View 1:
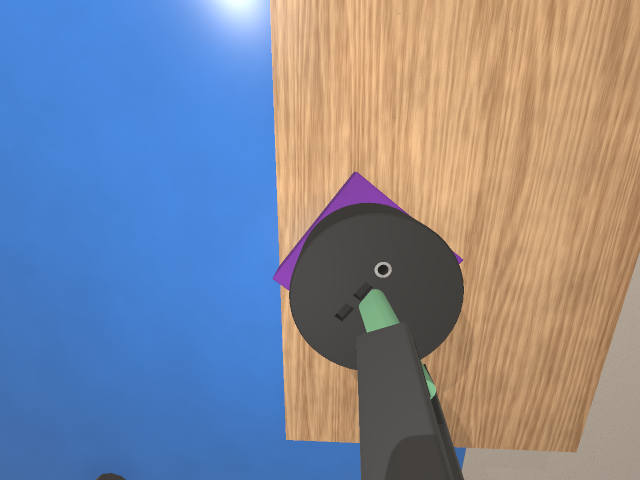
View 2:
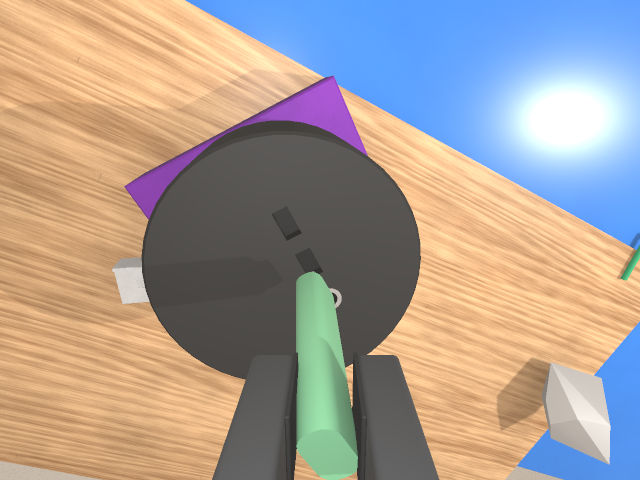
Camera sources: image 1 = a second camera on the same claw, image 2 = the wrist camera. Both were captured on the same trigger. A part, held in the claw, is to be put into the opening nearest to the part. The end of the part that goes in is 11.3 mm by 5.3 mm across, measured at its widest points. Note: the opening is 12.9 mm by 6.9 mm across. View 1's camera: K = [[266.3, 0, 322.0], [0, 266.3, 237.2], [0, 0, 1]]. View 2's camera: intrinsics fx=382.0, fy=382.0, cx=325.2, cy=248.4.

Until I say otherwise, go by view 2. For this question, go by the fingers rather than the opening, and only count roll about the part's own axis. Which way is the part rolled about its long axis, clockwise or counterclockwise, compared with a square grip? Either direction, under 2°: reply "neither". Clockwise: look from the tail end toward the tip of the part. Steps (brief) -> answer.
Across its tip, its midline runs from (308, 286) to (320, 281)
Square in the fingers, that would run from (307, 284) to (320, 283)
So it's rolled about 27° counterclockwise
So: counterclockwise
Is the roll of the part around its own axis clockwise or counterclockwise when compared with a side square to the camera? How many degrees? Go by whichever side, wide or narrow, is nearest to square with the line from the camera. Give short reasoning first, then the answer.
Across its tip, its midline runs from (308, 286) to (320, 281)
Square to the camera, that would run from (307, 284) to (320, 283)
So it's rolled about 24° counterclockwise
So: 24° counterclockwise
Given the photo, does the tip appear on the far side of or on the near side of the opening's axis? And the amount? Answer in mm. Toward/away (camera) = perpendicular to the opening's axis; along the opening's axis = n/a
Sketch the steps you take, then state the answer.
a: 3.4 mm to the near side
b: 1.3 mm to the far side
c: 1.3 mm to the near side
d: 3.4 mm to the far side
View 2: tip at (314, 283), opening at (309, 263)
View 1: tip at (369, 297), opening at (363, 291)
Let g be the gap along the axis, d the offset away from view 2's camera, and s the offset to the right in view 2
s ≈ 0.2 mm
In view 2 it looks 8.3 mm out along the axis: 0.43 g + 0.9 d = 8.3
In view 1 it looks 4.2 mm out along the axis: 0.45 g - 0.34 d - 0.83 s = 4.2
Solving: g = 12.2 mm, d = 3.4 mm
So: d
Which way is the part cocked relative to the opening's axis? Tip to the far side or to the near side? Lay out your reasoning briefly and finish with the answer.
Tip at (314, 283)
50 mm back along its center line: (322, 378)
If it were straight, that would be at (334, 368)
The difference has a component of 6.9 px to the far side
At about 2.87 px/mm, that's 6.9 / 2.87 = 2.4 mm
Its tail end leans asin(2.4 / 50) = 3° that way, so its tip points to the near side
So: near side
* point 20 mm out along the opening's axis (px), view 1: (366, 306)
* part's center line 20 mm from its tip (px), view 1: (377, 315)
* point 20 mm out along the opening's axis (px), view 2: (314, 285)
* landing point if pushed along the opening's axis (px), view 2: (311, 270)
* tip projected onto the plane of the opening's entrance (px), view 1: (367, 288)
